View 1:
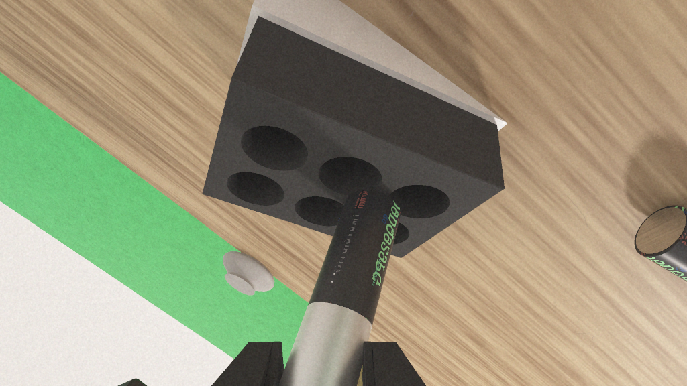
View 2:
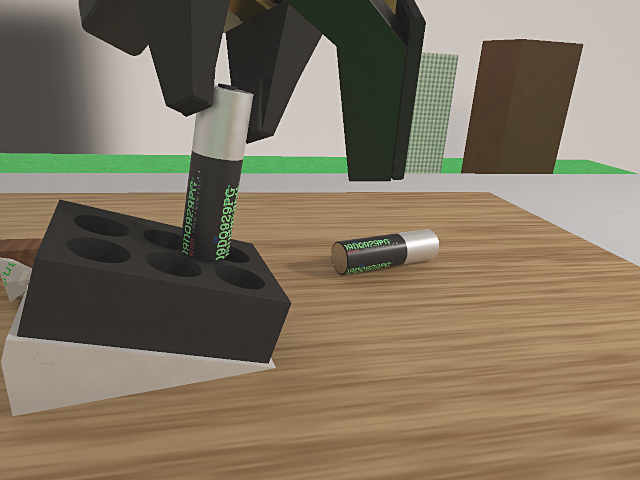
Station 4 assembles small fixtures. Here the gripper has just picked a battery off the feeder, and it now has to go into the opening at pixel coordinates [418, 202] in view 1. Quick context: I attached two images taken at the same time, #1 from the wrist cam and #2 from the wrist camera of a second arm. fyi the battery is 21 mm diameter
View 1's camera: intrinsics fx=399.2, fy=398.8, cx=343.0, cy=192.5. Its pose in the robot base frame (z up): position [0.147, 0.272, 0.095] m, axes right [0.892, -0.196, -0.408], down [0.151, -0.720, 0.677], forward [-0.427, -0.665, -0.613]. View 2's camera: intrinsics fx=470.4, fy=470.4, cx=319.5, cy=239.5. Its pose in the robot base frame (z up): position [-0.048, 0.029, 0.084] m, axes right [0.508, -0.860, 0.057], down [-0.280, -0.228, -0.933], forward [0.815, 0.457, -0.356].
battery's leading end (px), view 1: (373, 207)
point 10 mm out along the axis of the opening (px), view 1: (417, 226)
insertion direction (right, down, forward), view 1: [0.13, -0.82, 0.56]
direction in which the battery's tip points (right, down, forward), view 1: [0.29, -0.76, 0.58]
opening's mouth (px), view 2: (227, 252)
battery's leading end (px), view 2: (204, 251)
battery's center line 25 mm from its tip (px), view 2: (211, 197)
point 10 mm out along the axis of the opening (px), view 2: (233, 233)
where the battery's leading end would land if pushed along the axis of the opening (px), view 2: (203, 254)
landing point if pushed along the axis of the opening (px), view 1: (373, 203)

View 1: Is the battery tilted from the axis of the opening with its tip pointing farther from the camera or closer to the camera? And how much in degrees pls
3° farther

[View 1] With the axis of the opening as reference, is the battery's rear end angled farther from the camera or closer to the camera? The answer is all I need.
closer

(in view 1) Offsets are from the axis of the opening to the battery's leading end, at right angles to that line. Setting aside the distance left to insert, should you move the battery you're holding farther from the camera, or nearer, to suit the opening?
Nearer

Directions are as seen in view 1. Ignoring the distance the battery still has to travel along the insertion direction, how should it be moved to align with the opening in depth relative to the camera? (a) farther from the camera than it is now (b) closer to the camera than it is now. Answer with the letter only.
b

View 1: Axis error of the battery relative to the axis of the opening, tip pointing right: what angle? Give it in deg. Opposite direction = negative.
+9

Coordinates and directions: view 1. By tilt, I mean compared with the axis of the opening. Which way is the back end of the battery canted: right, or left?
It's canted left.

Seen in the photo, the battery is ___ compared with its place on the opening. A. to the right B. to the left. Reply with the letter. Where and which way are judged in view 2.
B

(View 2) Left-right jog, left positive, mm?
-10.0 mm
